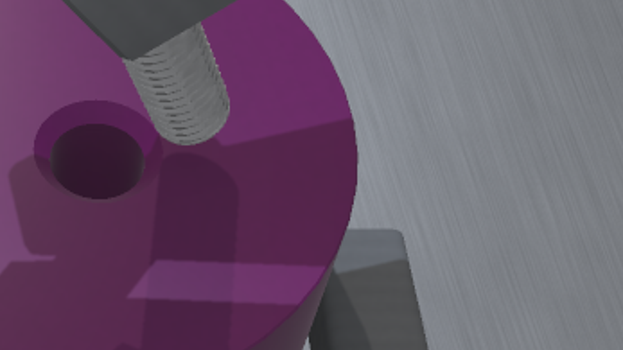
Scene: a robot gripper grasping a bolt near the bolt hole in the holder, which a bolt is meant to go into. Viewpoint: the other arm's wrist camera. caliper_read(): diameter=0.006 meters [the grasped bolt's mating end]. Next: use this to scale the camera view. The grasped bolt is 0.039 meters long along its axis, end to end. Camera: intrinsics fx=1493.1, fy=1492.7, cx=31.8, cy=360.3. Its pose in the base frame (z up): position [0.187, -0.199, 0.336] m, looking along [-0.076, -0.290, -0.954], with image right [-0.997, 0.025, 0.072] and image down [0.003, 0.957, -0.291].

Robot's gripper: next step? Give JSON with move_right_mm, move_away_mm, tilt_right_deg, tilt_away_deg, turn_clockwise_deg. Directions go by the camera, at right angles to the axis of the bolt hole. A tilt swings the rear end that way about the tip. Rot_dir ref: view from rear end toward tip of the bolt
{"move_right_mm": -6.6, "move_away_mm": -2.0, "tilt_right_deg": 19, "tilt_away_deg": 10, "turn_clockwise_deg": 0}

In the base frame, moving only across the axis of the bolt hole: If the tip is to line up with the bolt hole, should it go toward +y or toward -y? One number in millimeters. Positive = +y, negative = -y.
0.7

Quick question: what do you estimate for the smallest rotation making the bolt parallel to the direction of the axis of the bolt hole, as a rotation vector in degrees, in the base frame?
[6, -20, -5]

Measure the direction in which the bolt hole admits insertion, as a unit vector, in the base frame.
[-0.03, 0.23, -0.97]

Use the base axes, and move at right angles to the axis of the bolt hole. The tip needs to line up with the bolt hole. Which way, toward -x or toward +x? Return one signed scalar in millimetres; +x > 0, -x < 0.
6.8

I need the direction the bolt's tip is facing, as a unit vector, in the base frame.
[-0.38, 0.11, -0.92]

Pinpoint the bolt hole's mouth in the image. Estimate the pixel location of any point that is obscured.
(98, 150)

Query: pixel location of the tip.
(192, 112)

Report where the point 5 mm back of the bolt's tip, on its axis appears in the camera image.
(176, 76)

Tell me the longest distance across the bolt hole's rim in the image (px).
96 px

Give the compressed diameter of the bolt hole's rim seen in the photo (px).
75 px

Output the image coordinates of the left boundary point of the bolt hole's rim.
(50, 143)

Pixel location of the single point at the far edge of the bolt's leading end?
(194, 78)

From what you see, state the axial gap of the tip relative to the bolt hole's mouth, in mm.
3.5 mm

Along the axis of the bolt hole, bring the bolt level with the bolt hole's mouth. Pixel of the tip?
(186, 141)

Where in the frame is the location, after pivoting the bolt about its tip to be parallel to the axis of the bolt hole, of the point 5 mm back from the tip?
(200, 67)
